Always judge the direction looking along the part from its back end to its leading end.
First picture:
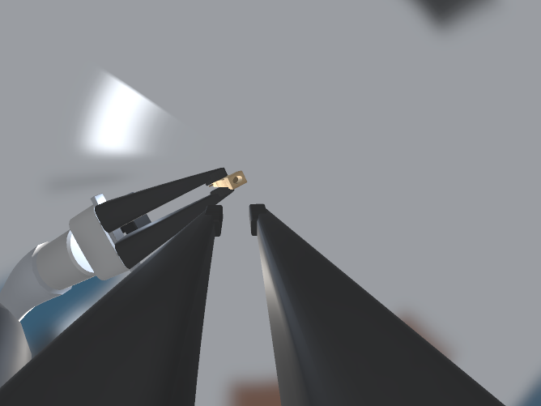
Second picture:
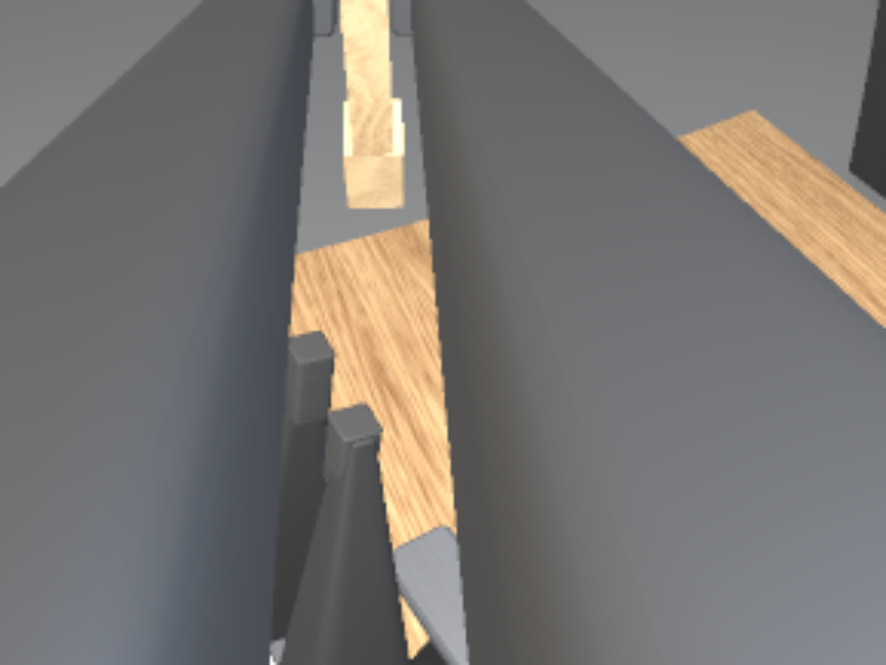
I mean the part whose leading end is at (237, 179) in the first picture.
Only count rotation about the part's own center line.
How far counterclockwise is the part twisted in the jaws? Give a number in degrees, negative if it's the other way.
0

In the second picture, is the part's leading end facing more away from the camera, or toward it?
away
